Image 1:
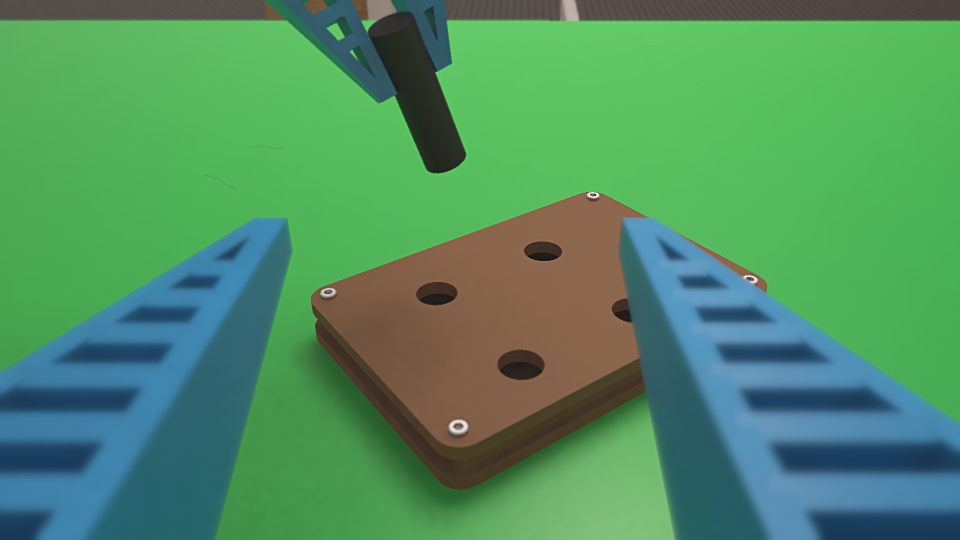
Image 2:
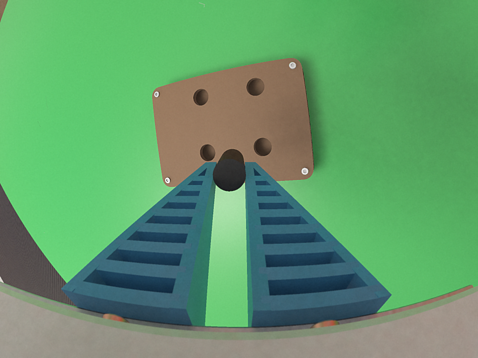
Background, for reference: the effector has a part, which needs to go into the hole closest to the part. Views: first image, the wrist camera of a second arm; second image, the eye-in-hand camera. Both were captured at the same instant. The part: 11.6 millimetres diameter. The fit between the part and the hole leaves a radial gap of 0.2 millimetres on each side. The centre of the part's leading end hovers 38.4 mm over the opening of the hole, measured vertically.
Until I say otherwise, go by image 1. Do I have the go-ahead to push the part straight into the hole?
No. Swing the part's tail end 17° right and 8° farther from the camera, pivoting on its tip. Move the part 4.2 mm left and 6.5 mm closer to the camera. Then slide it straight in.

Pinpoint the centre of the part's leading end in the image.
[445, 160]

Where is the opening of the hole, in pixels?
[436, 293]

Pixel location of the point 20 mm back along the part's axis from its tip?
[419, 95]

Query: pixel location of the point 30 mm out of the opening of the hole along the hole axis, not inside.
[431, 200]

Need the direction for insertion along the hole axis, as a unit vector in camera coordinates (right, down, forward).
[0.01, 0.84, 0.54]

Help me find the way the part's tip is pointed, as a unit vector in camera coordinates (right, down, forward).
[0.30, 0.72, 0.63]

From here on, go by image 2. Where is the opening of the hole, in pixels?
[262, 147]

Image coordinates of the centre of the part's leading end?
[232, 160]

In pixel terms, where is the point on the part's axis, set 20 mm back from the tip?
[231, 166]

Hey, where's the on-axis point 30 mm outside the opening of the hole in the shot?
[249, 150]

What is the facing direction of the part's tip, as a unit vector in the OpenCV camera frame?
[0.00, -0.21, 0.98]

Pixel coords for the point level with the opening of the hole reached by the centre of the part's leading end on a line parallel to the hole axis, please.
[252, 153]

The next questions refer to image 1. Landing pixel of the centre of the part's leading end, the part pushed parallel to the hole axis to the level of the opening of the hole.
[450, 280]

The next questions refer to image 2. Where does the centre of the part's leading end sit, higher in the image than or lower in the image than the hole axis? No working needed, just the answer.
lower

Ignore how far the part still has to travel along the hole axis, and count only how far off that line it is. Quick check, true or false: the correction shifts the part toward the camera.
True

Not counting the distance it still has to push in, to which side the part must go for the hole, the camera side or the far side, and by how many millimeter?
To the camera side, 7.5 mm.
